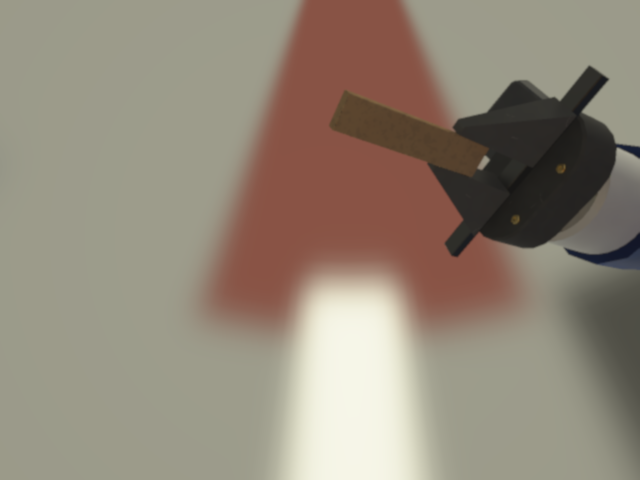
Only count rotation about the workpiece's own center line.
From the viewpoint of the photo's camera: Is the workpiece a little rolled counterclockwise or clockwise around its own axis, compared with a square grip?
Counterclockwise

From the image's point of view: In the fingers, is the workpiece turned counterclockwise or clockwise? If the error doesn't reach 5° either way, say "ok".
Counterclockwise
